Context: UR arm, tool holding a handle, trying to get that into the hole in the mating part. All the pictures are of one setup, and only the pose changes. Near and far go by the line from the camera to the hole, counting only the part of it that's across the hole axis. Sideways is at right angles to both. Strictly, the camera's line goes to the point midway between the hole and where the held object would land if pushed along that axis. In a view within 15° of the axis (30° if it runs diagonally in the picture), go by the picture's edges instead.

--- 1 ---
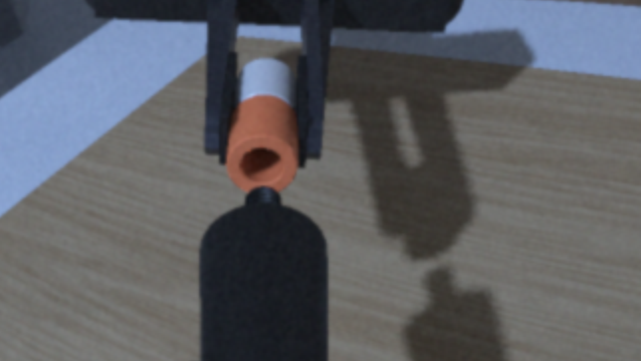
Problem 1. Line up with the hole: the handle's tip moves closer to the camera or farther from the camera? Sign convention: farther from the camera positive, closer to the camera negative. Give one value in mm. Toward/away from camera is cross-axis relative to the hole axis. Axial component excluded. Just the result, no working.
-1.5

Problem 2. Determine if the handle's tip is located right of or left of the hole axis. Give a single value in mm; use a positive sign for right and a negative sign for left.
0.6

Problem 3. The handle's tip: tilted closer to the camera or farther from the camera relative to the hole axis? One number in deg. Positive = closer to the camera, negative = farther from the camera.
0

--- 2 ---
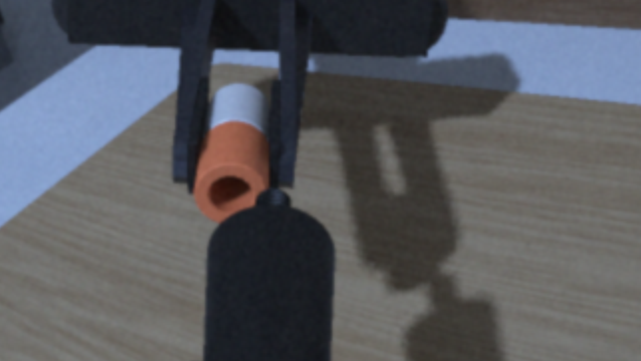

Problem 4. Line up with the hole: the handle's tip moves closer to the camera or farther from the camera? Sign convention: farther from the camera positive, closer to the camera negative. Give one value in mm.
-0.5

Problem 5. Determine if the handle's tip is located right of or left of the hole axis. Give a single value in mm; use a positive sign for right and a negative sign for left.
8.8

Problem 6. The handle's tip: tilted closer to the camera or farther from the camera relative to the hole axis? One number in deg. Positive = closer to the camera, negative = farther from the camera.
2

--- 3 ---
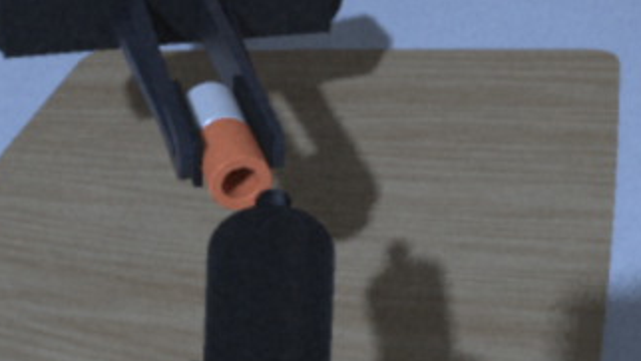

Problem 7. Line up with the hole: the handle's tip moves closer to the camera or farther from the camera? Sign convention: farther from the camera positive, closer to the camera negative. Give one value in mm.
11.8

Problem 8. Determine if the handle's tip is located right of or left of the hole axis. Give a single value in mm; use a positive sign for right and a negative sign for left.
4.8

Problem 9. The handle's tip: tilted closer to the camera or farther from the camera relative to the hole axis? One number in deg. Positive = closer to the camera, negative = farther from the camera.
-7
